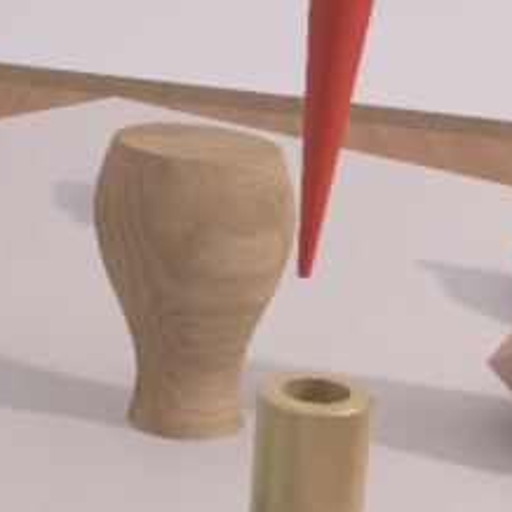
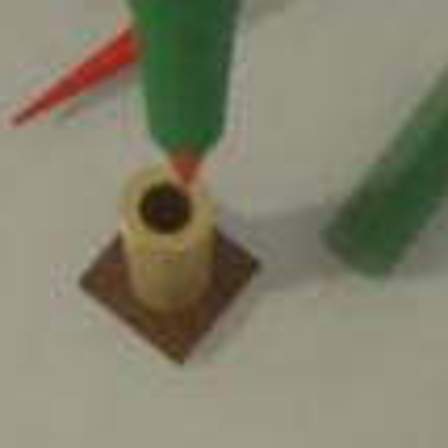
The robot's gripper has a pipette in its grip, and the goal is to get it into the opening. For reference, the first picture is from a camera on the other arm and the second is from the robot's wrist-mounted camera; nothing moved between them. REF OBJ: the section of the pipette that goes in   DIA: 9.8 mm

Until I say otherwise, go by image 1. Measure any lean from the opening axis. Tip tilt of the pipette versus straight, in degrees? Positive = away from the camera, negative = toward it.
-7°
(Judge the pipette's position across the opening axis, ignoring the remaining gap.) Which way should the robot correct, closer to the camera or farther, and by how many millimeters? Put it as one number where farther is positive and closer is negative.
-2 mm
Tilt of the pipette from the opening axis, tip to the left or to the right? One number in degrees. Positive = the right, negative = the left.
-3
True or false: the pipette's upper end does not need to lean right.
true
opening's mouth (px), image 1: (316, 390)
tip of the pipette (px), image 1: (303, 276)
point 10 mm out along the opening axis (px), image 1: (321, 329)
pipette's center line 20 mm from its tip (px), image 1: (321, 141)
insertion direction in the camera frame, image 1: [-0.14, 0.89, 0.42]
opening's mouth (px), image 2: (166, 208)
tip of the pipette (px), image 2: (186, 181)
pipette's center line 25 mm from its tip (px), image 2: (186, 150)
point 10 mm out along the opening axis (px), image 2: (165, 191)
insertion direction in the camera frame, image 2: [0.00, 0.21, 0.98]
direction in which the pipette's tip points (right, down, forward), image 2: [0.00, 0.08, 1.00]
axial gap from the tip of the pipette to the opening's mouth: 17 mm
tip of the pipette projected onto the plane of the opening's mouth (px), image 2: (186, 210)
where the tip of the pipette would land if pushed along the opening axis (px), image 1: (294, 384)
